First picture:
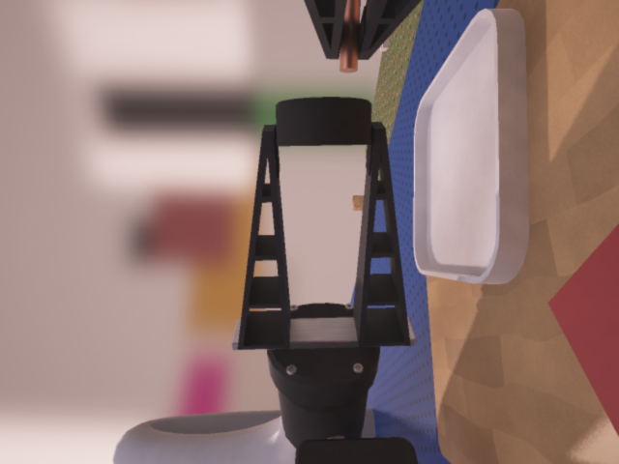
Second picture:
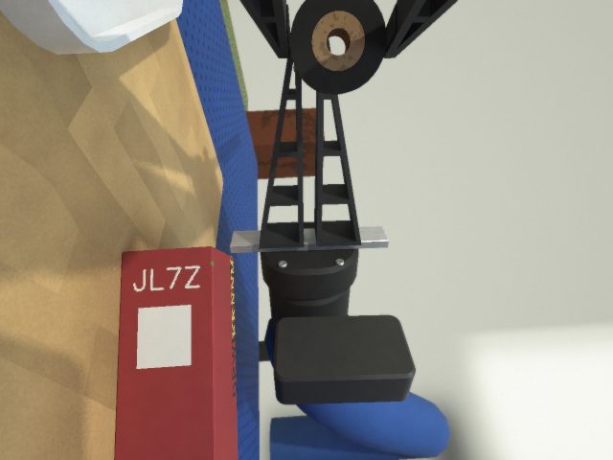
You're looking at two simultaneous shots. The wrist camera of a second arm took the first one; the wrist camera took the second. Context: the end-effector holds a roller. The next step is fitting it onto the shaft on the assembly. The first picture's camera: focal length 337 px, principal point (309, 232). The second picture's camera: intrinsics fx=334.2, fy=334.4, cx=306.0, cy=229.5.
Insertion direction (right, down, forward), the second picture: [-0.05, -0.39, 0.92]
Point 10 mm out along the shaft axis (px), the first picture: (347, 99)
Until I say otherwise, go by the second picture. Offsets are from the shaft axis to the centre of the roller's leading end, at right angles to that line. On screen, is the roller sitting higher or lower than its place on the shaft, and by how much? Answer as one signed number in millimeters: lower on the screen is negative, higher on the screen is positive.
-1.8 mm
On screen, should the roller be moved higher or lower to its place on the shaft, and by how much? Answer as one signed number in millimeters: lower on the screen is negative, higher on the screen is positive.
+1.8 mm
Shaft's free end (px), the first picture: (348, 70)
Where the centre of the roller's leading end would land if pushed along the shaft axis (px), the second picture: (331, 51)
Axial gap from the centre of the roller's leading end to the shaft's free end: 11.6 mm
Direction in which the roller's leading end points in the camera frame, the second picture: [-0.01, -0.35, 0.94]
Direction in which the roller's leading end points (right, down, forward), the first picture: [-0.01, -0.97, -0.25]
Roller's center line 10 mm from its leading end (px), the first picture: (323, 131)
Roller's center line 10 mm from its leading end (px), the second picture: (337, 44)
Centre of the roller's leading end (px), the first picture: (323, 103)
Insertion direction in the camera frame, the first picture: [0.02, -0.98, -0.21]
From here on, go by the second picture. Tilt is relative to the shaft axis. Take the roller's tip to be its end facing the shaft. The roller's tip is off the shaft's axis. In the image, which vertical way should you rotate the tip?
Up
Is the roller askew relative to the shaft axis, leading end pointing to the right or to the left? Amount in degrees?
Right, 2 degrees
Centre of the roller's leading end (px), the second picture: (334, 48)
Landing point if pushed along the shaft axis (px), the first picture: (324, 68)
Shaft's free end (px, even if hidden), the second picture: (310, 46)
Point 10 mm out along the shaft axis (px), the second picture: (312, 43)
